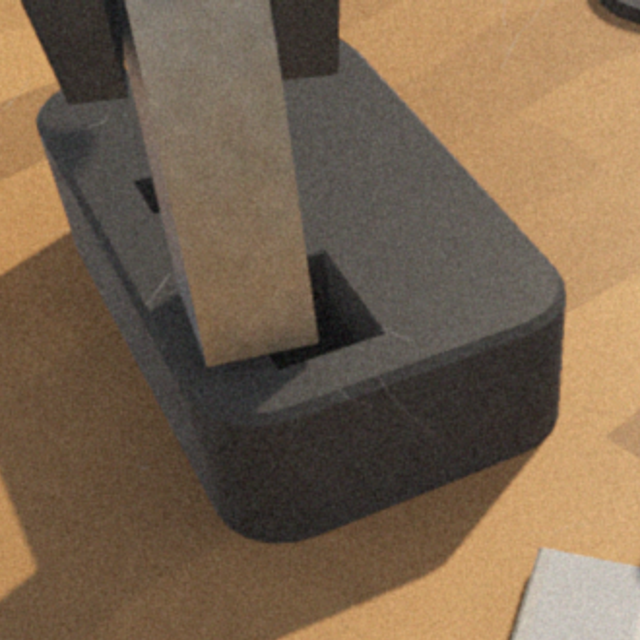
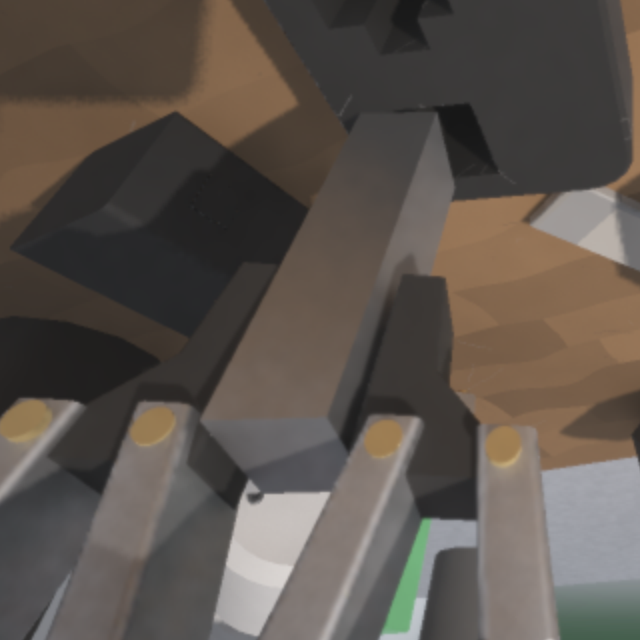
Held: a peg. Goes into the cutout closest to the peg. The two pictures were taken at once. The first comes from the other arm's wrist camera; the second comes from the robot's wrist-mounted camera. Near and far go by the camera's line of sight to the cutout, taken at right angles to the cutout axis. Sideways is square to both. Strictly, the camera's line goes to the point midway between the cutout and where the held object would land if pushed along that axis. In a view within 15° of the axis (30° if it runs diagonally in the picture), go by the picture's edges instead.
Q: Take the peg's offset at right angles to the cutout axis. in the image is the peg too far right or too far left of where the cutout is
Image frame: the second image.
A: too far left

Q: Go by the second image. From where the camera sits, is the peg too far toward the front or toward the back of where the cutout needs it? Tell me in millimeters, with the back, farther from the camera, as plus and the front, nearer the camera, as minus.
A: +4.1 mm

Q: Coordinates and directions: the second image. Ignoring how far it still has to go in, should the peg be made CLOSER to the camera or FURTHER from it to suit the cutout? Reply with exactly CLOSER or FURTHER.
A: CLOSER

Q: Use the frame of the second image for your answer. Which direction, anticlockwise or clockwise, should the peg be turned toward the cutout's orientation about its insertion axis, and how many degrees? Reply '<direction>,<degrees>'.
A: anticlockwise,7.4

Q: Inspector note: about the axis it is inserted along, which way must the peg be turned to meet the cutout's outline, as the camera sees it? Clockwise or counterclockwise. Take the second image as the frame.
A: counterclockwise

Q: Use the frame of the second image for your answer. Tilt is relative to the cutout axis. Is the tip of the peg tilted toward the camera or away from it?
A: away

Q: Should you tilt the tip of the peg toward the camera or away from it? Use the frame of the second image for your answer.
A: toward

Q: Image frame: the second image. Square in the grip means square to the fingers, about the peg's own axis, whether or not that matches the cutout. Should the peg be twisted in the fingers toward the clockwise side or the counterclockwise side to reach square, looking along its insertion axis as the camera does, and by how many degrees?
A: the clockwise side, 7.2 degrees

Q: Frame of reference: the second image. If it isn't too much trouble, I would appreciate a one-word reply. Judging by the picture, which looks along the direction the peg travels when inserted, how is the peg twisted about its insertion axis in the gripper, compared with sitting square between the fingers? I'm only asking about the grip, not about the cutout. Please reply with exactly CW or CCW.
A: CCW

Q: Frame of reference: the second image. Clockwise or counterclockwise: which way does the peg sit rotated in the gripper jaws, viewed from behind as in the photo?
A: Counterclockwise
